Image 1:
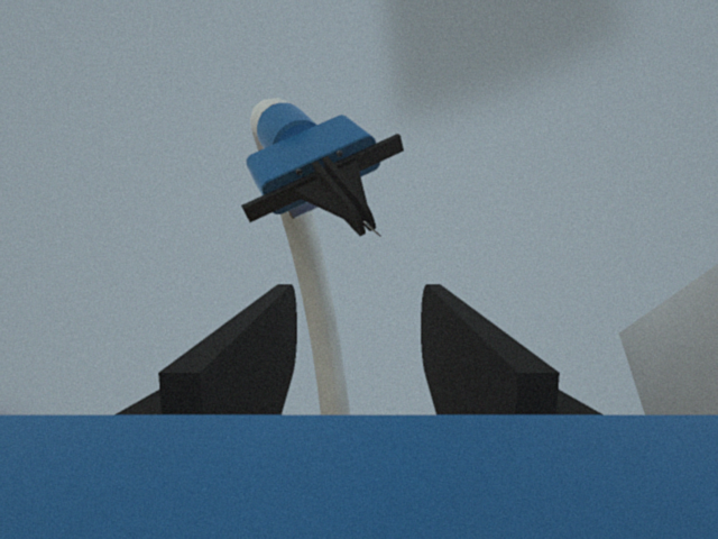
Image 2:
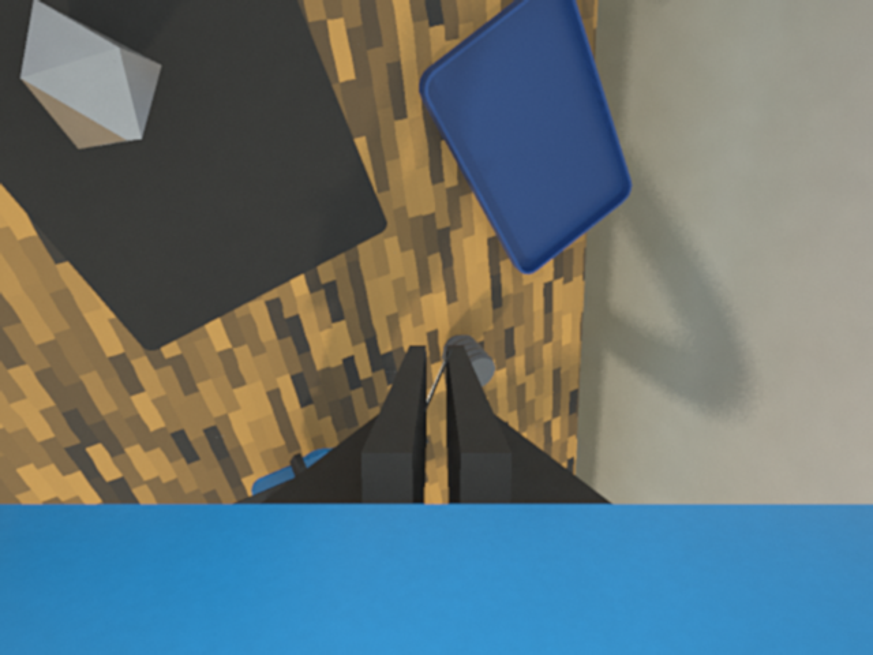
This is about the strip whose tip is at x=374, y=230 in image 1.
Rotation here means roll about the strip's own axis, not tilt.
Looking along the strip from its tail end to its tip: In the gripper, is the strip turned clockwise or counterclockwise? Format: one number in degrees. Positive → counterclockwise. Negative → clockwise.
-23
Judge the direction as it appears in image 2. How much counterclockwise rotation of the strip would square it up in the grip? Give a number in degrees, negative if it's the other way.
+23
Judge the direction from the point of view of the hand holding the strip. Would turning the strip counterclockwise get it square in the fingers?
yes
